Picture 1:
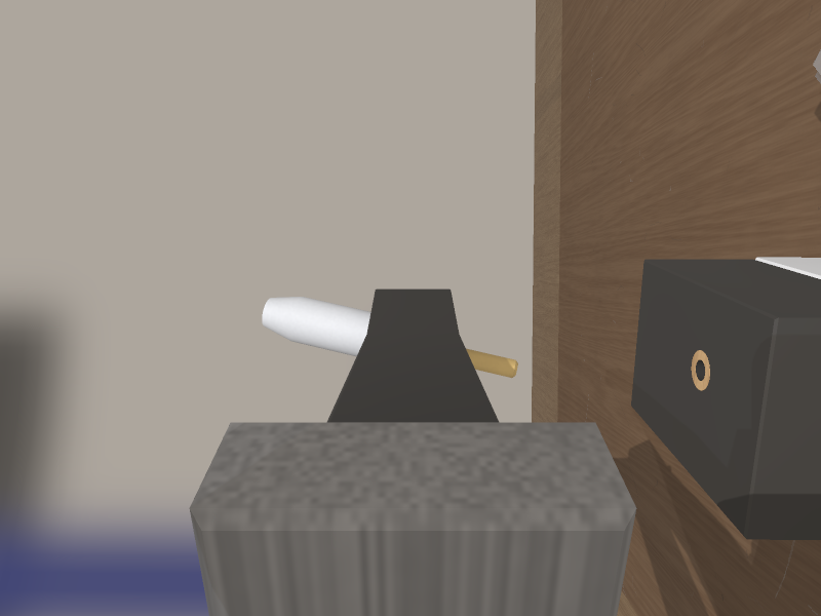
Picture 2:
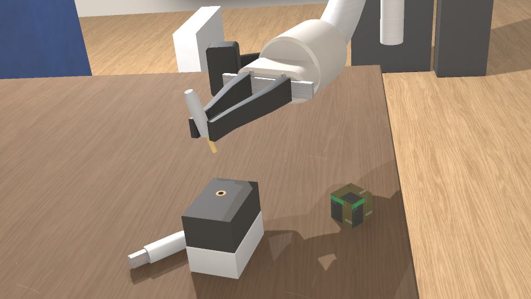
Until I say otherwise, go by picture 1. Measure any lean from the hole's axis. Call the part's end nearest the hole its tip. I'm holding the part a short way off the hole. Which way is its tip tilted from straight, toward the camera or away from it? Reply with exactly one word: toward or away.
toward
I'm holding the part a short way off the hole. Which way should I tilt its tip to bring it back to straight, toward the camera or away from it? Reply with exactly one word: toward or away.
away
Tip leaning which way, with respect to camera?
Toward the camera.
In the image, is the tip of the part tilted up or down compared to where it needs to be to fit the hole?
down
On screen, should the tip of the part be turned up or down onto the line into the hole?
up
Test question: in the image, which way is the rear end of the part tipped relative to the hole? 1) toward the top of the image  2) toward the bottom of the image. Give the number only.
1
